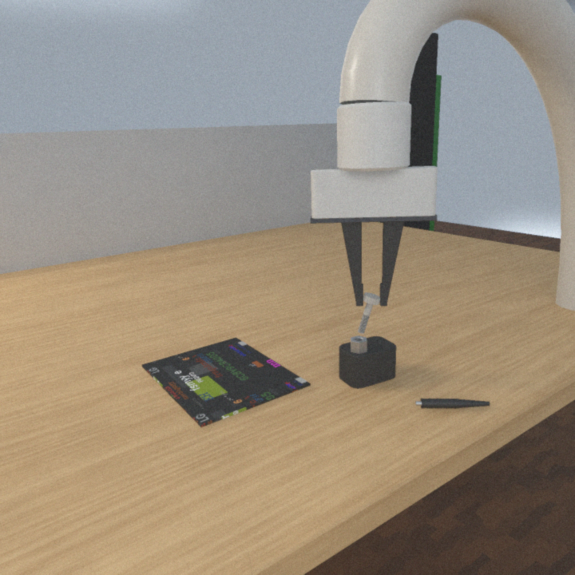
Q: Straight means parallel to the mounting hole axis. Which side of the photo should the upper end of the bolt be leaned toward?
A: The left.
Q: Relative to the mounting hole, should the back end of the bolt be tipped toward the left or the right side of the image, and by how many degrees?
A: Toward the left side, 16 degrees
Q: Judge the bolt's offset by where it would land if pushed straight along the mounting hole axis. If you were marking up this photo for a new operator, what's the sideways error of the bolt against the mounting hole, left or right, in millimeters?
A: Right, 2.4 mm
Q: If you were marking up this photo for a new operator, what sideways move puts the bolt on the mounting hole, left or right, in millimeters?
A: Left, 2.4 mm
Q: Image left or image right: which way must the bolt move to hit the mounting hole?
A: Image left
